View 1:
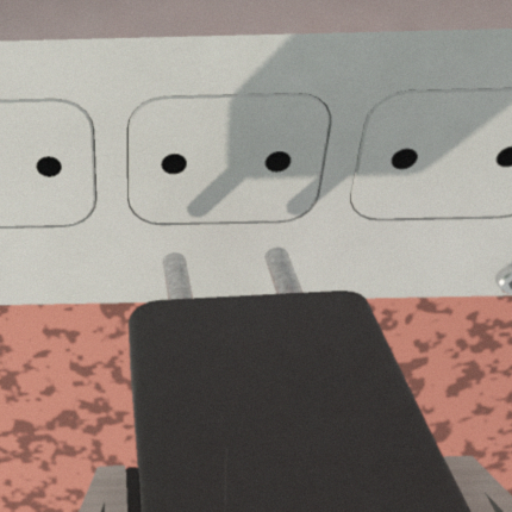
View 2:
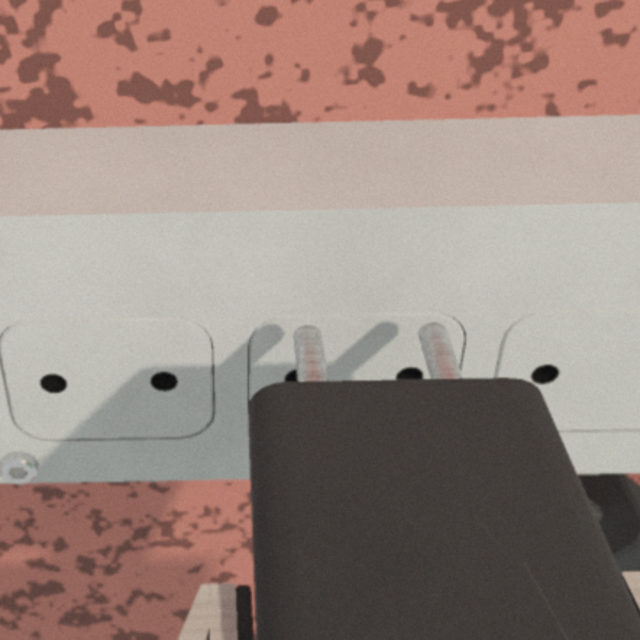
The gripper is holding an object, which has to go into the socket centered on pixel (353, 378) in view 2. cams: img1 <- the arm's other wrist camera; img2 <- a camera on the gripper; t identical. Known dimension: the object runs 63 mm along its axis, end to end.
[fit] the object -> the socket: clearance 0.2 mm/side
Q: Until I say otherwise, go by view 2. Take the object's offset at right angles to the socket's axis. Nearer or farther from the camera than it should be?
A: nearer

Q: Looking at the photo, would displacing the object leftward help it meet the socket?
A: Yes

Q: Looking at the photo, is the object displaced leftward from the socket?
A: No

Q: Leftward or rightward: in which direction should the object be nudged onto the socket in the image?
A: Leftward
